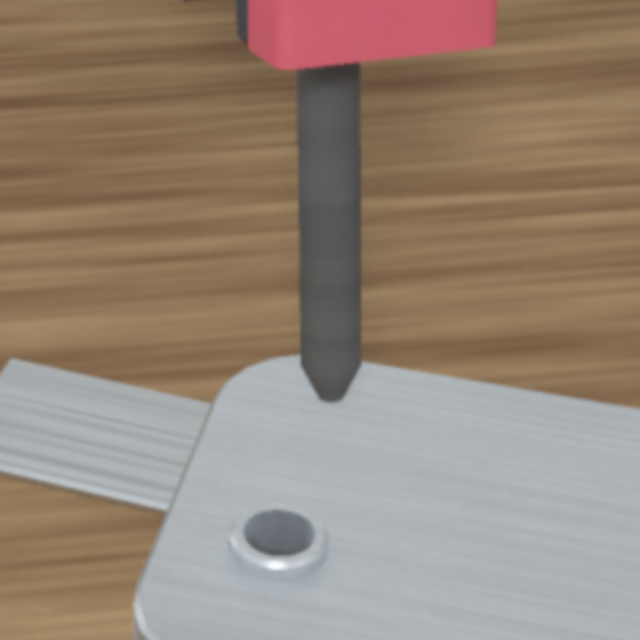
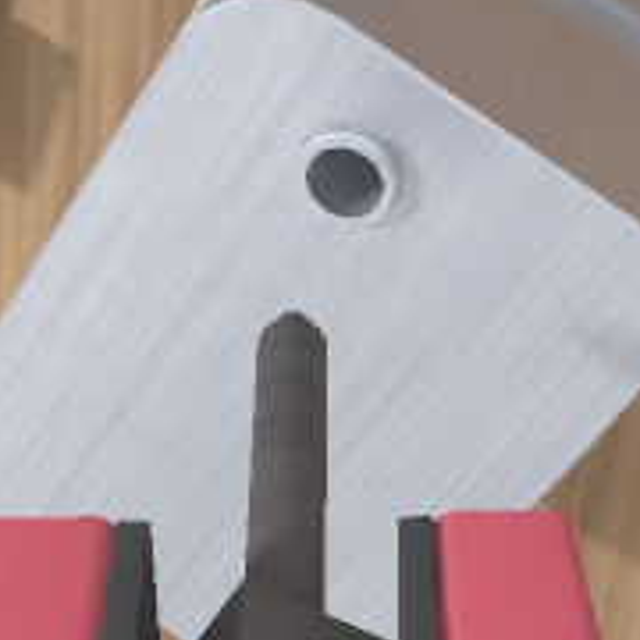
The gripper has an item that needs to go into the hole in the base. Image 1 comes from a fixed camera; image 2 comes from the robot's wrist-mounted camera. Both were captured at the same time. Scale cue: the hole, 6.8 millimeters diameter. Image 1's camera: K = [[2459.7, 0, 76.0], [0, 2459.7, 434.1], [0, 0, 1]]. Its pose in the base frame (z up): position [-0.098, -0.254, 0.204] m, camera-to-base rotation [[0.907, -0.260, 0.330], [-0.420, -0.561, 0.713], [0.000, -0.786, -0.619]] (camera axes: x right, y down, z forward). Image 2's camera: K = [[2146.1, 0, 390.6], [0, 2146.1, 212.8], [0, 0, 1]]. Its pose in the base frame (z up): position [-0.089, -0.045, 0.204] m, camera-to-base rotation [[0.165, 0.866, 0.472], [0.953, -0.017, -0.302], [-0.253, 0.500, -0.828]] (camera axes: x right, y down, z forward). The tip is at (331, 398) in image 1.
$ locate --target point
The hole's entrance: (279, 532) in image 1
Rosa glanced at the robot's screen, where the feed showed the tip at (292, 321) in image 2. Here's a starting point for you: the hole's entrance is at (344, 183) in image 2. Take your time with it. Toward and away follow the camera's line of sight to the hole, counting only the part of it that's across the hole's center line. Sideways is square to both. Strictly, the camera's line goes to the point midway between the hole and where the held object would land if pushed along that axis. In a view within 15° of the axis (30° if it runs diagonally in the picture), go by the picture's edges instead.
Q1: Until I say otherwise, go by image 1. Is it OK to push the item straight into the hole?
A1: No. Swing the item's rear end 5° right and 15° toward the camera, pivoting on its tip. Shift the item 4 mm left and 2 mm toward the camera. Then push it straight in.
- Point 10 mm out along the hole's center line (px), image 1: (284, 449)
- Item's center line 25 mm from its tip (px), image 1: (329, 129)
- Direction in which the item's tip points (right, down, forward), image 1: [0.05, 0.92, 0.38]
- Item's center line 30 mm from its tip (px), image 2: (285, 580)
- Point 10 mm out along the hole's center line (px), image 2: (310, 244)
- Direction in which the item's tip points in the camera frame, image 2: [-0.02, -0.54, 0.84]
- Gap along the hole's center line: 15 mm
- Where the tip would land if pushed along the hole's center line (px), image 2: (344, 225)
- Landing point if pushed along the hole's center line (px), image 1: (320, 525)
